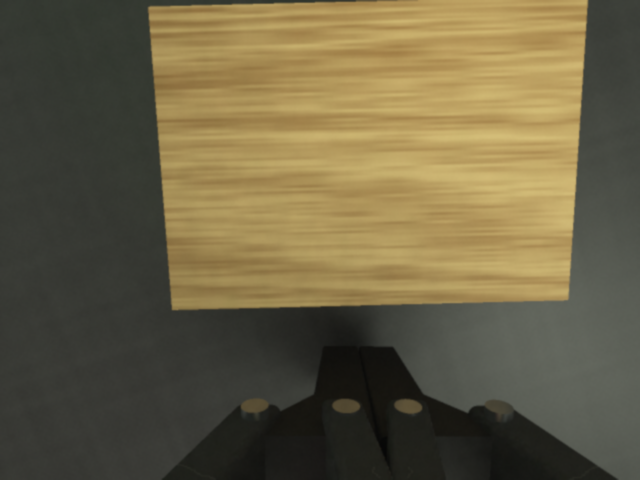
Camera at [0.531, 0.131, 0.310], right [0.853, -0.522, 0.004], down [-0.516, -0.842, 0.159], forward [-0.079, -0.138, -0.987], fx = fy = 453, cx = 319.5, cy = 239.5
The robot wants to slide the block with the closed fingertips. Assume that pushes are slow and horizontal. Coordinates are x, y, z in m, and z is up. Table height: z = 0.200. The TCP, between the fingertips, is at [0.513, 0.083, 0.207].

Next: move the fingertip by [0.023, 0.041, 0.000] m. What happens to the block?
It slides along with almost no turn.

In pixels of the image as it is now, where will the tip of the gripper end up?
[353, 180]

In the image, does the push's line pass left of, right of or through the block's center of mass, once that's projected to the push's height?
Through it

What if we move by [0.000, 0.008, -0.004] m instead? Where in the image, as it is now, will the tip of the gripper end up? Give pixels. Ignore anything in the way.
[339, 341]
